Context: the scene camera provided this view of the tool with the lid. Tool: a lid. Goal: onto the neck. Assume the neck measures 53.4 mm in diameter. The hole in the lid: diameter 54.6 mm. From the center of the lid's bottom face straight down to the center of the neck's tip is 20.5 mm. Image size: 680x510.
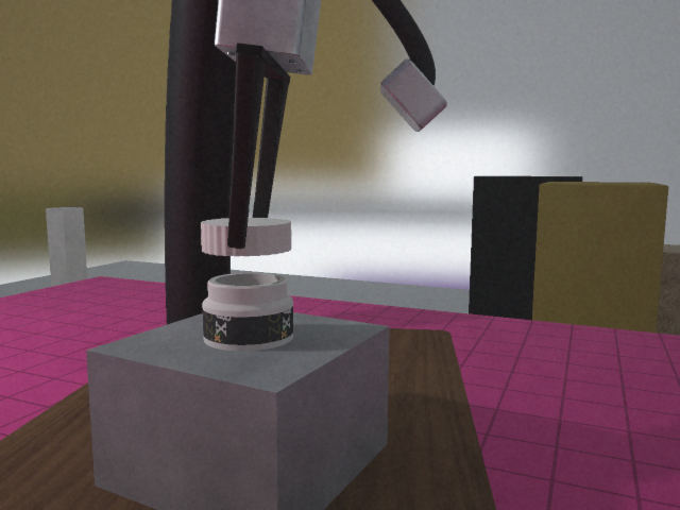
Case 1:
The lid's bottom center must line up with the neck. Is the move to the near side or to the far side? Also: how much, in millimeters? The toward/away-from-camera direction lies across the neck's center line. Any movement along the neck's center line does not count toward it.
Hard to tell from this view: probably between 4.0 mm to the near side and 13.0 mm to the far side. I'd look again from closer, or from another side.
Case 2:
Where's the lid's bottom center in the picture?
[247, 249]
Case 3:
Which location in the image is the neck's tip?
[247, 279]
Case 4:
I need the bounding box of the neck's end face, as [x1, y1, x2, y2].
[209, 272, 285, 286]
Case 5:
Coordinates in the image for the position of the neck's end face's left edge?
[209, 280]
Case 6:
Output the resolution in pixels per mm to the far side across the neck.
0.3
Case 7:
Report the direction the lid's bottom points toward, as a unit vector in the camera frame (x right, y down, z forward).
[-0.01, 0.99, 0.16]
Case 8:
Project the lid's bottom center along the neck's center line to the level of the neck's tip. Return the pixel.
[247, 279]
